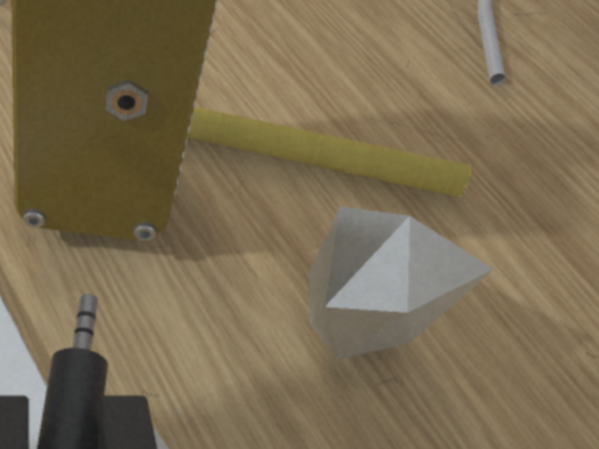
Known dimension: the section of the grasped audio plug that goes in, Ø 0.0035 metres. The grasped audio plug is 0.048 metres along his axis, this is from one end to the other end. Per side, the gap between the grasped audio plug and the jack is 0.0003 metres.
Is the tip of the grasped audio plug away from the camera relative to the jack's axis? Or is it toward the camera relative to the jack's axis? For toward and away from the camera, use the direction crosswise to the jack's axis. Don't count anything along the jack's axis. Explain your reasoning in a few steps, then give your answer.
Tip at (89, 297), jack at (126, 102)
Gap along the axis ≈ 52.2 mm
Pushed straight in, it lands at (117, 109)
Its miss has a component of 7.8 px away from the camera
Scale that way ≈ 3.72 px/mm
Offset = 7.8 / 3.72 = 2.1 mm
Answer: away
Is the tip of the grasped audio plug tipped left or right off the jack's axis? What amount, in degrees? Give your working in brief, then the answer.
Tip at (89, 297)
30 mm back along its center line: (67, 444)
If it were straight, that would be at (68, 439)
The difference has a component of 0.2 px right
At about 5.99 px/mm, that's 0.2 / 5.99 = 0.0 mm
Its tail end leans asin(0.0 / 30) = 0° that way
Answer: 0°
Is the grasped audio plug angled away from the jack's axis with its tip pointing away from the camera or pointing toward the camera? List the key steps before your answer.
Tip at (89, 297)
30 mm back along its center line: (67, 444)
If it were straight, that would be at (68, 439)
The difference has a component of 4.9 px away from the camera
At about 2.73 px/mm, that's 4.9 / 2.73 = 1.8 mm
Its tail end leans asin(1.8 / 30) = 3° that way, so its tip points toward the camera
Answer: toward
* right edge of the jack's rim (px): (135, 103)
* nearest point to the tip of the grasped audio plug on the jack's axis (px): (99, 291)
